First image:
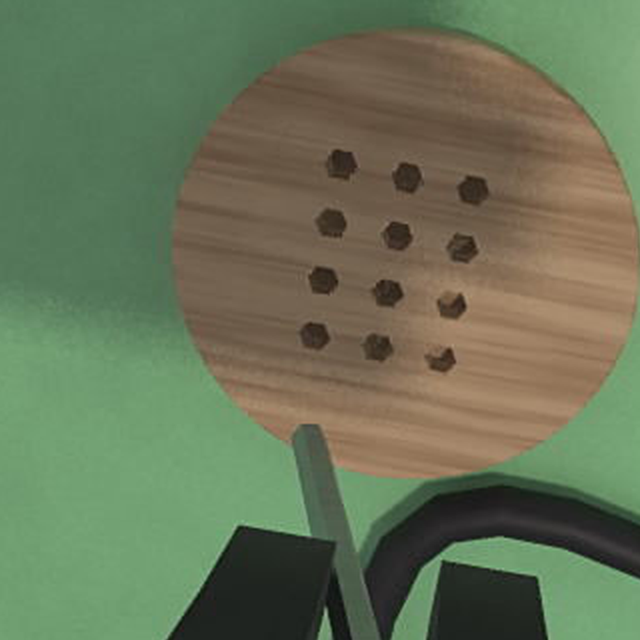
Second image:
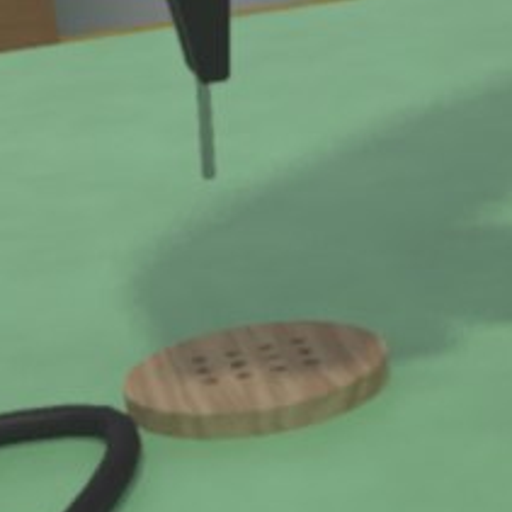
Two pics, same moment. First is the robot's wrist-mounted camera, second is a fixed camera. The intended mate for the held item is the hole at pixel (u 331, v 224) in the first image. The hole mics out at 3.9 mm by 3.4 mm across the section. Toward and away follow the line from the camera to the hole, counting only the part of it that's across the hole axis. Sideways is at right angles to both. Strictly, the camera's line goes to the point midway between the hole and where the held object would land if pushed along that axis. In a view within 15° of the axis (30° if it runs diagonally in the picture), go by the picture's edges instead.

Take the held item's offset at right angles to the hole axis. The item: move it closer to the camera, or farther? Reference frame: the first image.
Closer
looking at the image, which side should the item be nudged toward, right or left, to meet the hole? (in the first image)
left
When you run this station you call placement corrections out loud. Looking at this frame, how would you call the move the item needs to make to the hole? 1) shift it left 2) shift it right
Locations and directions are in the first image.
1
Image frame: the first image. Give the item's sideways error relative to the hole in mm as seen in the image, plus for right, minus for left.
+6.6 mm
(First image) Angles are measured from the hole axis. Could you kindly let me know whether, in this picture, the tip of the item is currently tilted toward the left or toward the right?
The tip is tilted toward the left.
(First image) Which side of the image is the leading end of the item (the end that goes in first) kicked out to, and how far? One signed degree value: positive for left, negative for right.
14°
